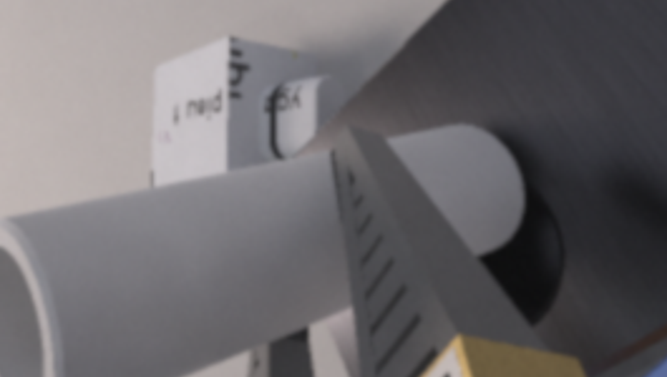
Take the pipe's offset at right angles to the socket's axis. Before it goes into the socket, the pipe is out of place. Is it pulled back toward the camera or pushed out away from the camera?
Pushed out
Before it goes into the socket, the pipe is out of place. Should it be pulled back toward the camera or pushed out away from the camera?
Pulled back
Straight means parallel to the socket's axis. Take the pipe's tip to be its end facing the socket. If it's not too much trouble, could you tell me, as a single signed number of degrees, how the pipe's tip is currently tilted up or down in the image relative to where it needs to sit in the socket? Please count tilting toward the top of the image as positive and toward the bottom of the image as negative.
+11.8°
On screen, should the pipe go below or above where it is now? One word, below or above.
below
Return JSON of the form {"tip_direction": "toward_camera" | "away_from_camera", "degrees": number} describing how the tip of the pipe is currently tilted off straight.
{"tip_direction": "toward_camera", "degrees": 1.7}
